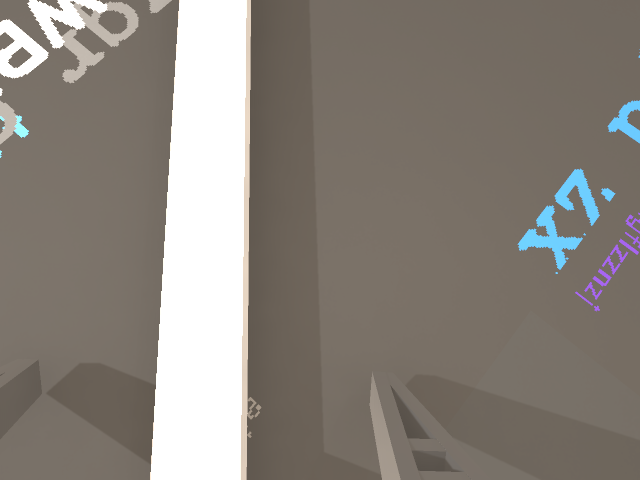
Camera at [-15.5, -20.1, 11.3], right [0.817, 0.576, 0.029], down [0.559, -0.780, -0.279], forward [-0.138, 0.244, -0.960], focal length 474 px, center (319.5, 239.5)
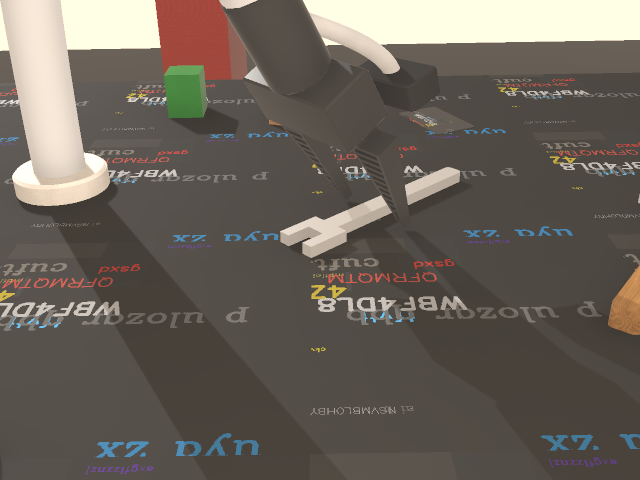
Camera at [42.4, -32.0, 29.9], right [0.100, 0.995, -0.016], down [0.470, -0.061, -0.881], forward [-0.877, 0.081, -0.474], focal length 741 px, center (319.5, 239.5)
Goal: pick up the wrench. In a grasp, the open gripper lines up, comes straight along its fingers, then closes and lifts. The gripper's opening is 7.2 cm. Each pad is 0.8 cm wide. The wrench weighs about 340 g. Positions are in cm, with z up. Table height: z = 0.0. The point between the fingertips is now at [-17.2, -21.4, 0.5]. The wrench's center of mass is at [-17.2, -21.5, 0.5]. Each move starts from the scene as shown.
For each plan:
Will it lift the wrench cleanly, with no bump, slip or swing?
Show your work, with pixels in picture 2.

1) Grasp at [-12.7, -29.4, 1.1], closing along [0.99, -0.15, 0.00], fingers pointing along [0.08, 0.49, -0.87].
Open fingertips: [287, 252] and [294, 212]
Their height above the table: 1.1 cm
Way in: clear.
The fingers overlap it by 0.1 cm from their tips.
They meet a corner or a slope.
That's too steep for friction to hold.
Answer: No.

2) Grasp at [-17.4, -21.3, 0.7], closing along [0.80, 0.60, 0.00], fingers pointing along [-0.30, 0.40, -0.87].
Open fingertips: [348, 194] and [406, 219]
Their height above the table: 0.7 cm
Way in: clear.
The fingers overlap it by 0.7 cm from their tips.
Width at the pads: 1.7 cm
Once gripped, the pads press on it head-on.
Weight: about 340 g
Center of mass: [374, 209]
The pads can hold that.
Answer: Yes.

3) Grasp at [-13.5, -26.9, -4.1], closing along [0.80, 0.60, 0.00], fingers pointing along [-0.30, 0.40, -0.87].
Open fingertips: [293, 262] and [348, 293]
Their height above the table: -4.1 cm
Way in: a finger hits the table at [324, 263].
Answer: No.

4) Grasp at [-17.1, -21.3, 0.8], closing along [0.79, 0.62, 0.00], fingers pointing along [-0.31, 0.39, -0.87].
Open fingertips: [348, 194] and [407, 218]
Their height above the table: 0.8 cm
Way in: clear.
The fingers overlap it by 0.5 cm from their tips.
Width at the pads: 1.6 cm
Once gripped, the pads press on it head-on.
Weight: about 340 g
Center of mass: [374, 209]
The pads can hold that.
Answer: Yes.

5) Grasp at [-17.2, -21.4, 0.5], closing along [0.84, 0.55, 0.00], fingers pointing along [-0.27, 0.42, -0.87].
Open fingertips: [349, 196] and [403, 223]
Their height above the table: 0.5 cm
Way in: clear.
The fingers overlap it by 0.9 cm from their tips.
Width at the pads: 1.7 cm
Once gripped, the pads press on it head-on.
Weight: about 340 g
Center of mass: [374, 209]
The pads can hold that.
Answer: Yes.

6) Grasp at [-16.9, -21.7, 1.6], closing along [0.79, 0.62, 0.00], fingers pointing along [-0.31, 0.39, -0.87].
Open fingertips: [345, 188] and [404, 212]
Their height above the table: 1.6 cm
Way in: clear.
Between the pads: nothing. They close 0.4 cm short of it.
Answer: No.
